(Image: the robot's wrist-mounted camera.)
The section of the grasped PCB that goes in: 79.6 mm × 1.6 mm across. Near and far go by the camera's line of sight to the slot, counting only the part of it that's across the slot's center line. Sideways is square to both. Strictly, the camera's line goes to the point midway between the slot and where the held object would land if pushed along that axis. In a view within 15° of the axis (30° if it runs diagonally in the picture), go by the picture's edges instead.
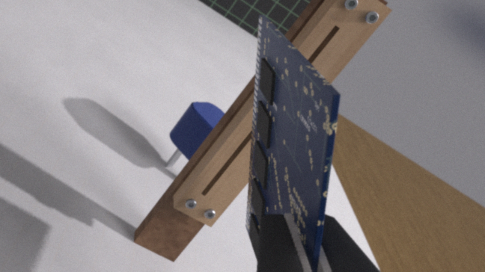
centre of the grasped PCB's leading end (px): (254, 128)
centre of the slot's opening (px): (265, 116)
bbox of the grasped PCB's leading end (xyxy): [245, 20, 263, 221]
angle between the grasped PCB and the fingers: 4°
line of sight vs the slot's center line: 30°
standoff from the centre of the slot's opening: 10 mm
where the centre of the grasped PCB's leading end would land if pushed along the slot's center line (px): (249, 115)
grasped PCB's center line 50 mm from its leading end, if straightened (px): (285, 227)
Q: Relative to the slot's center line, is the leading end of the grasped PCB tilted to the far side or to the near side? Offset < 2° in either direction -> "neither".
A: neither
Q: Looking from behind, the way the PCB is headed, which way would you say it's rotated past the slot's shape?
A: Counterclockwise.
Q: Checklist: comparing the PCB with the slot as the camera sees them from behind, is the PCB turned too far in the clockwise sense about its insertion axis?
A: No
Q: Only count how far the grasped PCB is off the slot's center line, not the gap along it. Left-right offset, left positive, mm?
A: 5 mm
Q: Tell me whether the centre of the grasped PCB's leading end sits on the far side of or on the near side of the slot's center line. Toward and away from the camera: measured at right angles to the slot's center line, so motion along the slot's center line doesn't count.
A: near side
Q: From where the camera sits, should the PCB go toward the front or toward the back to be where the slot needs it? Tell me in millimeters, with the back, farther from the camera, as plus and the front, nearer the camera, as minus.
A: +3 mm
